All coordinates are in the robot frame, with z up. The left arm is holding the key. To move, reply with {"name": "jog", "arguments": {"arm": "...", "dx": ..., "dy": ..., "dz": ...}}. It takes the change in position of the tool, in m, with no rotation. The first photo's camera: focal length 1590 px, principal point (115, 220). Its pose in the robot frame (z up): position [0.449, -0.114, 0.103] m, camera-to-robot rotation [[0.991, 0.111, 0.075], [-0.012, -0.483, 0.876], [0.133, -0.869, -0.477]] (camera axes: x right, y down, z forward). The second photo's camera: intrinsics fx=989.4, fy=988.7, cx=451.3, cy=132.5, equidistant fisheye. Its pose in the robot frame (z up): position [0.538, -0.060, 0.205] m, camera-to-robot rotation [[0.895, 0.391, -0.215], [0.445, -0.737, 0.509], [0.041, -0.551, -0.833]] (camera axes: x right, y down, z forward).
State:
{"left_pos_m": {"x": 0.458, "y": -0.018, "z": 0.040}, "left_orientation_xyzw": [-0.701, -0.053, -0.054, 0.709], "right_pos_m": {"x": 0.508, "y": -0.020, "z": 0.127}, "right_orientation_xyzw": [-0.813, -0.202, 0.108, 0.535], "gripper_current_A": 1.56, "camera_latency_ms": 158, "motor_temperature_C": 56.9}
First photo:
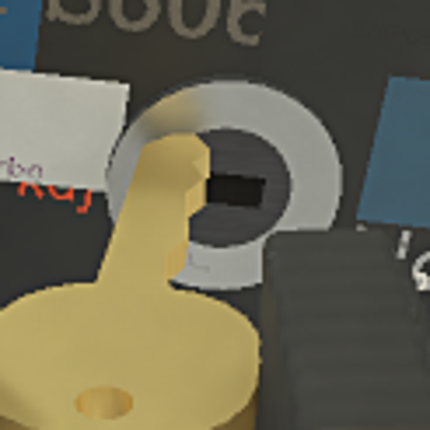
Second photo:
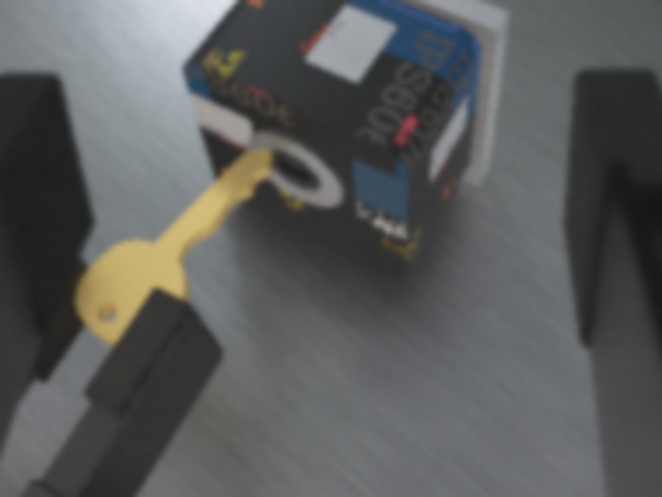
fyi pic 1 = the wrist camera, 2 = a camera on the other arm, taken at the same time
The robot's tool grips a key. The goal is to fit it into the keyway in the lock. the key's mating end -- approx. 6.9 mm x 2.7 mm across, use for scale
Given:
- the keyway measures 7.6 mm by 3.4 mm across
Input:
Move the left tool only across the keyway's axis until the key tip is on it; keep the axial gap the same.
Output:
{"name": "jog", "arguments": {"arm": "left", "dx": 0.005, "dy": 0.000, "dz": -0.004}}
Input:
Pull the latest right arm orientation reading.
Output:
[-0.813, -0.202, 0.108, 0.535]
